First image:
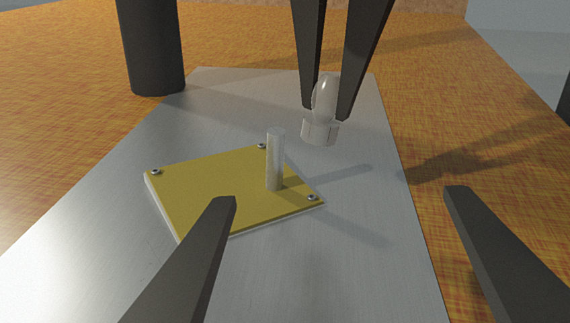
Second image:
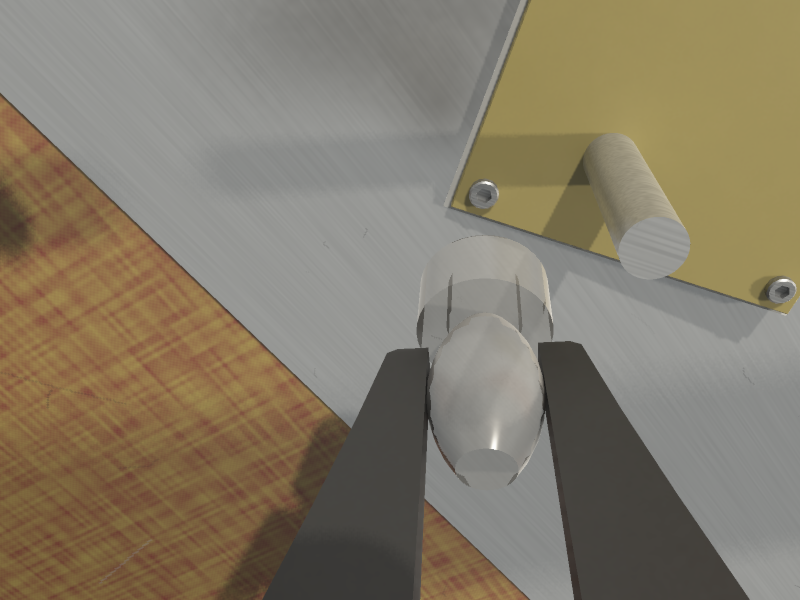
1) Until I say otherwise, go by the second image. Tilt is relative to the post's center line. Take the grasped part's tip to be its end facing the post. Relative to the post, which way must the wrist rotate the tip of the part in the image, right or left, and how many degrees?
Left, 3 degrees
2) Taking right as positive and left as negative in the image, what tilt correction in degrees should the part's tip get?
-3°
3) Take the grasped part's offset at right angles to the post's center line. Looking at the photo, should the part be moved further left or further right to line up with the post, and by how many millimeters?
Further right, 27.6 mm
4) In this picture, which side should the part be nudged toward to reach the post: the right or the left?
It should be nudged toward the right.
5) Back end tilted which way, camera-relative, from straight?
Away from the camera.
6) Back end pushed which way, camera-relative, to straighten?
Toward the camera.
